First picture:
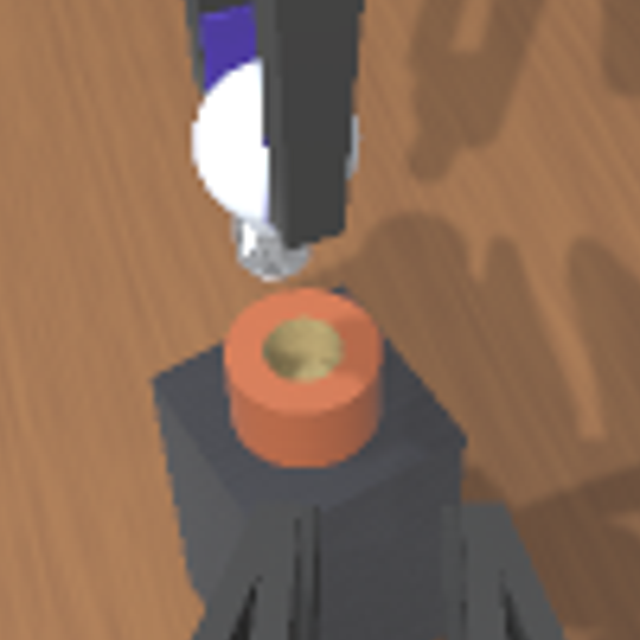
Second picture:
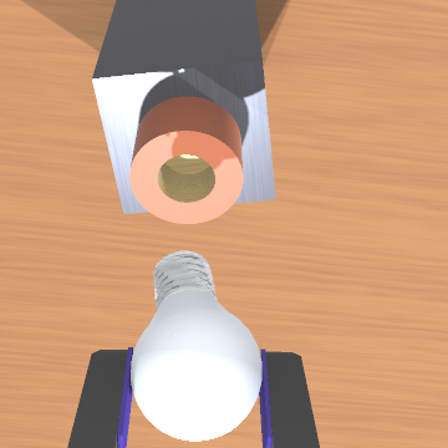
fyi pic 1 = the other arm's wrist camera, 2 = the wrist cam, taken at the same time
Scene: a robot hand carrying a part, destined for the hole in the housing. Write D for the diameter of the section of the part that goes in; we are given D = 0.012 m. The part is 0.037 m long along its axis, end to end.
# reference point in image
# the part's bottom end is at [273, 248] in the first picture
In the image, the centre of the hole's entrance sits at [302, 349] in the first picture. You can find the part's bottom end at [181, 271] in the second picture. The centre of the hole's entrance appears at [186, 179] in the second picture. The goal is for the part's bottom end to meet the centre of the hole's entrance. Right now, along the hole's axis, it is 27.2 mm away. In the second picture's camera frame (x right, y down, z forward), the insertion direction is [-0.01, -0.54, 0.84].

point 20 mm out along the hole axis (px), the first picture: [299, 271]
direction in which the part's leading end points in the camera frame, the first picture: [-0.08, 0.49, 0.87]
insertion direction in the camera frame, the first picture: [-0.01, 0.60, 0.80]
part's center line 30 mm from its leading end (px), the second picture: [199, 388]
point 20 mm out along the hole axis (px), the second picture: [183, 233]
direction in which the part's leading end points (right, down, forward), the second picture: [-0.15, -0.53, 0.84]
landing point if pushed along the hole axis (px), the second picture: [186, 193]
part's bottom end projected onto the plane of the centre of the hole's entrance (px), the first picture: [280, 357]

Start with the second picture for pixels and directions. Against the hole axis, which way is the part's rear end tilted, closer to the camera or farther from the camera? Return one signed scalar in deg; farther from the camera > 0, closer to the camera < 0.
-1

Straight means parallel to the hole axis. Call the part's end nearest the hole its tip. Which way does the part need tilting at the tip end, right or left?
Right

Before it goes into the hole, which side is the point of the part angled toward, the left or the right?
It's angled toward the left.

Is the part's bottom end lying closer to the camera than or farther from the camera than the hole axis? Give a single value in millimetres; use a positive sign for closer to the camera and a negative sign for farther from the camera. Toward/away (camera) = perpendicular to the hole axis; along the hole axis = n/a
-4.0

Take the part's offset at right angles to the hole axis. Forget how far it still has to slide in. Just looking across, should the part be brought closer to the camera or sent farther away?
closer
